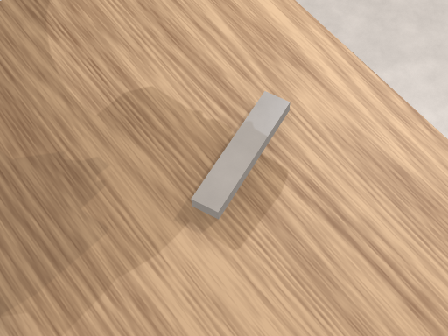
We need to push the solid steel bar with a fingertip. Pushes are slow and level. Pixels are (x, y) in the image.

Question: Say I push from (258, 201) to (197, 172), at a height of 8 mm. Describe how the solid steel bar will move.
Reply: It slides, and turns clockwise by about 35° (seen from above).
